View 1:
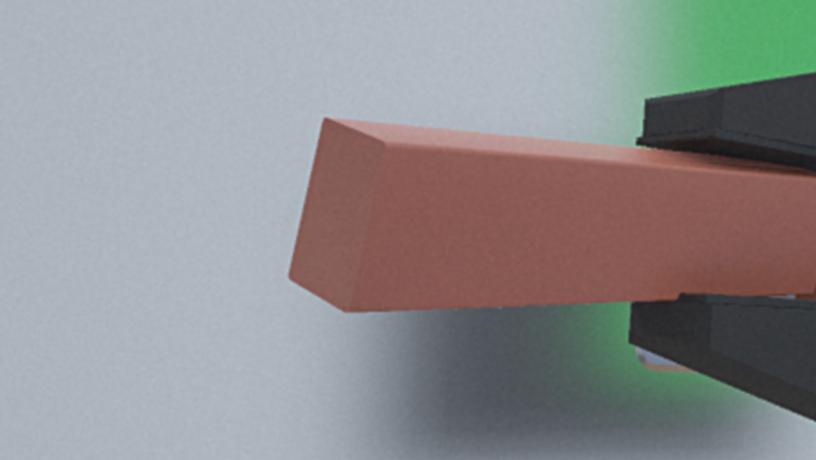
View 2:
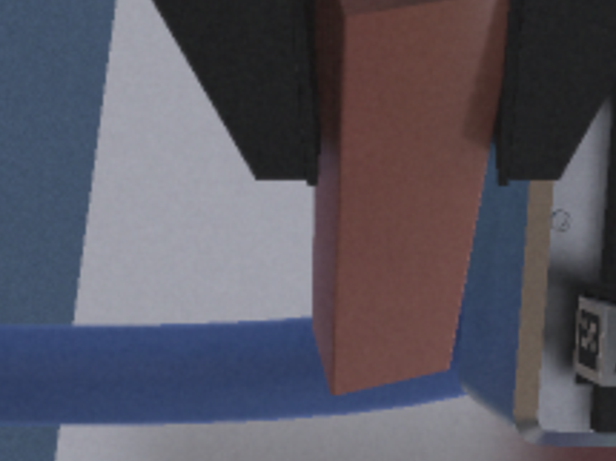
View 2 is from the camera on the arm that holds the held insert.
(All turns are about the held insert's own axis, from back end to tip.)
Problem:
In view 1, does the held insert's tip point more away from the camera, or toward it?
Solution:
toward
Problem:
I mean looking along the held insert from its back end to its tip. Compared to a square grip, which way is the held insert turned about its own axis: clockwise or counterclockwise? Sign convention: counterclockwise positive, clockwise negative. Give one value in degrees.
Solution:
+16.3
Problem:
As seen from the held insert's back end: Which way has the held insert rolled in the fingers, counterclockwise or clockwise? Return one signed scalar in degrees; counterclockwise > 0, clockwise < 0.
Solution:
+16.3
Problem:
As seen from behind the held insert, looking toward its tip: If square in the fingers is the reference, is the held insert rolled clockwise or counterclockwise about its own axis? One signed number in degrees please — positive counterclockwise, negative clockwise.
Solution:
+16.3
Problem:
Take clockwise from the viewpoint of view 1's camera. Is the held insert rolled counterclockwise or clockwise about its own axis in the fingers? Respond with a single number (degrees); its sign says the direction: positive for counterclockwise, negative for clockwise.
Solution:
-16.3
